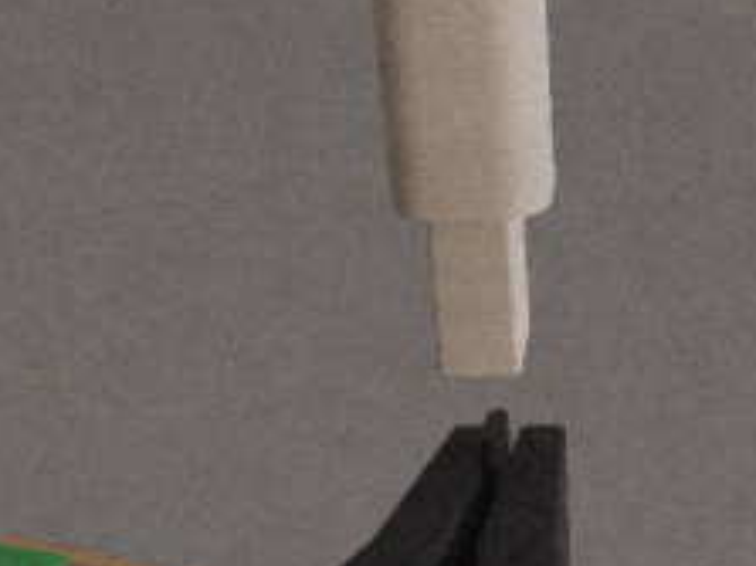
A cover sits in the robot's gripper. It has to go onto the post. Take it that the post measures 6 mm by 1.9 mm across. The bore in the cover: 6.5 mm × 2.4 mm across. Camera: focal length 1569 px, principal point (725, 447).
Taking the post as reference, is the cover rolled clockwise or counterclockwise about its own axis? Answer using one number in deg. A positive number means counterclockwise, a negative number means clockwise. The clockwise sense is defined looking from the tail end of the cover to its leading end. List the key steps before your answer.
Across its leading end, its midline runs from (447, 353) to (525, 351)
Matched to the post, that would run from (447, 352) to (525, 352)
So it's rolled about 2° counterclockwise
So: 2
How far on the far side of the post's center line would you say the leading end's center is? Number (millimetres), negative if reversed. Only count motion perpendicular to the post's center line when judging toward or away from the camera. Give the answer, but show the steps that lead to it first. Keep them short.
Leading end at (486, 352), post at (494, 424)
Gap along the axis ≈ 9.8 mm
Pushed straight on, it lands at (494, 461)
Its miss has a component of 37.0 px towards the camera
Scale that way ≈ 5.28 px/mm
Offset = 37.0 / 5.28 = 7.0 mm
So: -7.0
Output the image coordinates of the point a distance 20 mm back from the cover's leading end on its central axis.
(467, 102)
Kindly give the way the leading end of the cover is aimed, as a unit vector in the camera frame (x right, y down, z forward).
[0.00, 0.89, 0.45]
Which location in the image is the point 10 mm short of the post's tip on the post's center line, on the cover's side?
(486, 316)
